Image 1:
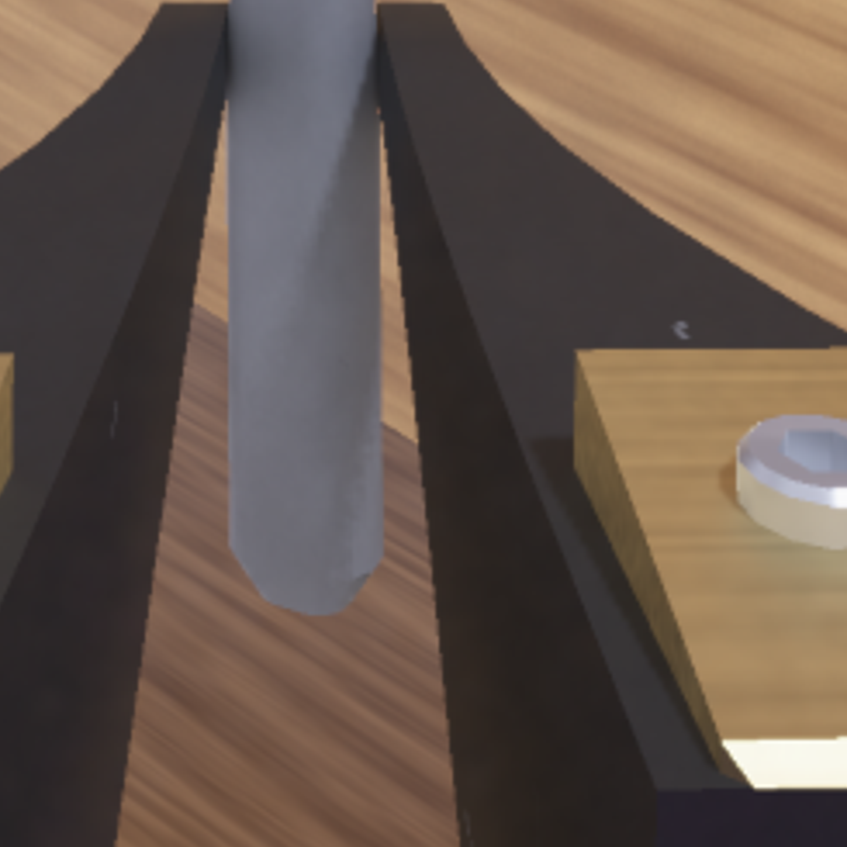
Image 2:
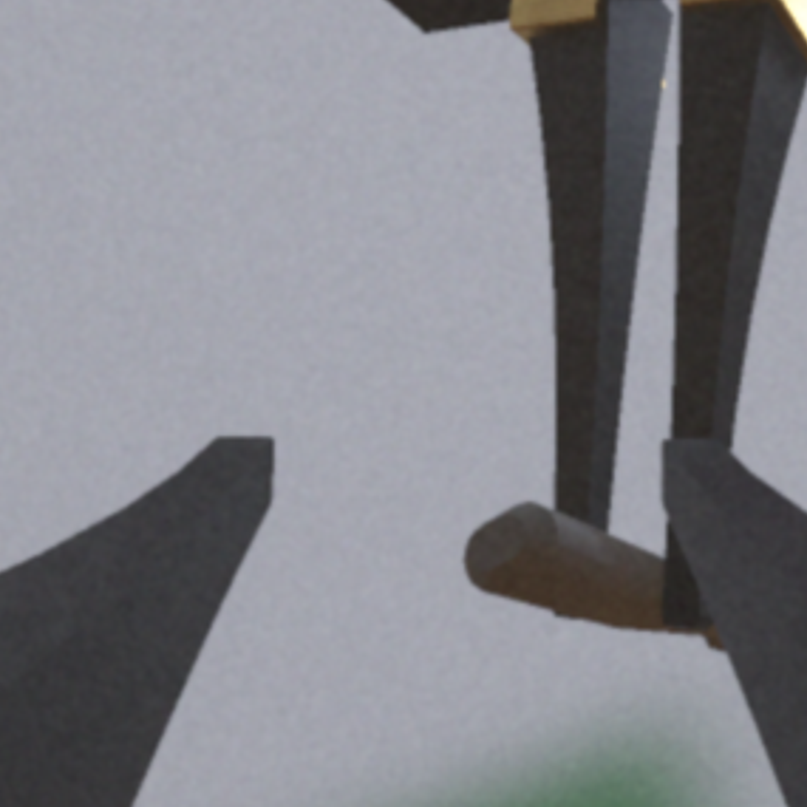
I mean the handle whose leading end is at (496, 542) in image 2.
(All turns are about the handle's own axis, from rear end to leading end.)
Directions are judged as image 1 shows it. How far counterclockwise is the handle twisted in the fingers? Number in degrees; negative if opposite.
-30
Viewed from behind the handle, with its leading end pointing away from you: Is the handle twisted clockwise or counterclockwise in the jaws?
Clockwise
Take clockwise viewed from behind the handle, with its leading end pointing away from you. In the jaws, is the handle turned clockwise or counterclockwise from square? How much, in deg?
Clockwise, 30 deg
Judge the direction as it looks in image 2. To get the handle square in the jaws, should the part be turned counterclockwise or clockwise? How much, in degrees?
Clockwise, 30 deg
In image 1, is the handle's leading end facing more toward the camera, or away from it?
Away
